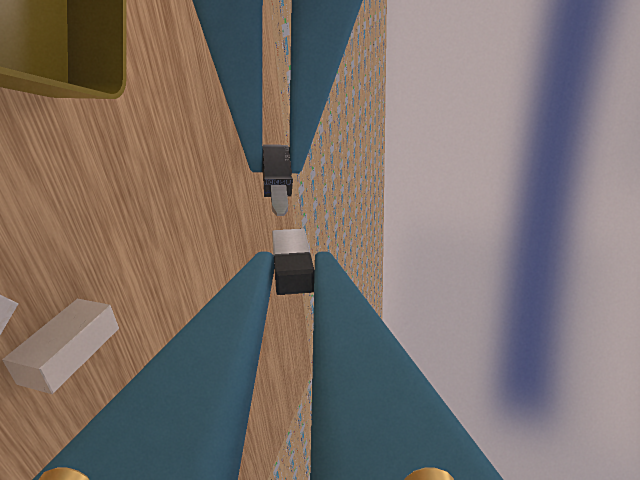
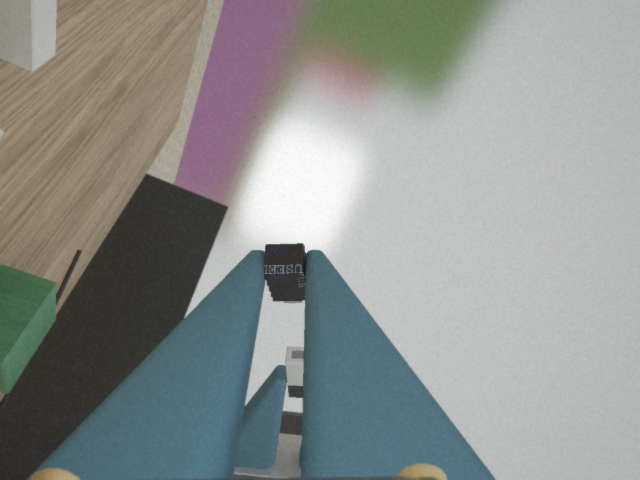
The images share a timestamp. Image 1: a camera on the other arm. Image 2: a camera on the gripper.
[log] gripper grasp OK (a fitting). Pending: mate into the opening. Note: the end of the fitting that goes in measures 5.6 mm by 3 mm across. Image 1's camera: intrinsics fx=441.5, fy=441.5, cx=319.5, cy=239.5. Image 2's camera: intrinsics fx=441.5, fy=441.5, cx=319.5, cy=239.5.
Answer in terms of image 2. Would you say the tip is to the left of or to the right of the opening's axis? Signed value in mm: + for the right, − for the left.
-0.7
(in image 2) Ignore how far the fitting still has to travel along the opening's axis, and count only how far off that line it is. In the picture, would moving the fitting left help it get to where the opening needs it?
No
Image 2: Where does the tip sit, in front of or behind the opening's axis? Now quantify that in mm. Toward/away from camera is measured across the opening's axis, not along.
Behind, 3.1 mm
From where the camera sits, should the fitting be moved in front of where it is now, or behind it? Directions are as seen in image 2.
in front
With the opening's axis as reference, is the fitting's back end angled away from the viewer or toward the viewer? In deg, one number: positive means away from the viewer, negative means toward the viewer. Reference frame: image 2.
-22.2
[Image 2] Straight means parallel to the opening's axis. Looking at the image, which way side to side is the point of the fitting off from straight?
Right
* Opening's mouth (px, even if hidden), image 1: [288, 239]
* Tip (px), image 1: [280, 214]
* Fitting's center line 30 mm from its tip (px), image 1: [275, 159]
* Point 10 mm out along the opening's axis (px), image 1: [286, 225]
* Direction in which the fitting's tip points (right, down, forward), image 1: [0.12, 0.76, -0.64]
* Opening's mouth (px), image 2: [299, 354]
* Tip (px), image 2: [294, 301]
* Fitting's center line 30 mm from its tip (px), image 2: [285, 264]
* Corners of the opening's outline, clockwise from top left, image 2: [291, 350], [308, 350], [307, 358], [290, 358]
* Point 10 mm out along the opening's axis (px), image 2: [298, 337]
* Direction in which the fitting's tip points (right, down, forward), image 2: [0.02, 0.44, 0.90]
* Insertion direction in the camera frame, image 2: [0.01, 0.75, 0.66]
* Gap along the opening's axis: 24.7 mm
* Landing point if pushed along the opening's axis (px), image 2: [297, 347]
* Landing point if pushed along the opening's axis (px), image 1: [285, 248]
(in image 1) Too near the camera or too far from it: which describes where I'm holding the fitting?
Too far from it.
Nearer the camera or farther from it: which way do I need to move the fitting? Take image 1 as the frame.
Nearer the camera.
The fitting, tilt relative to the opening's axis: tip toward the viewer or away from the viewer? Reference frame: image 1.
Away
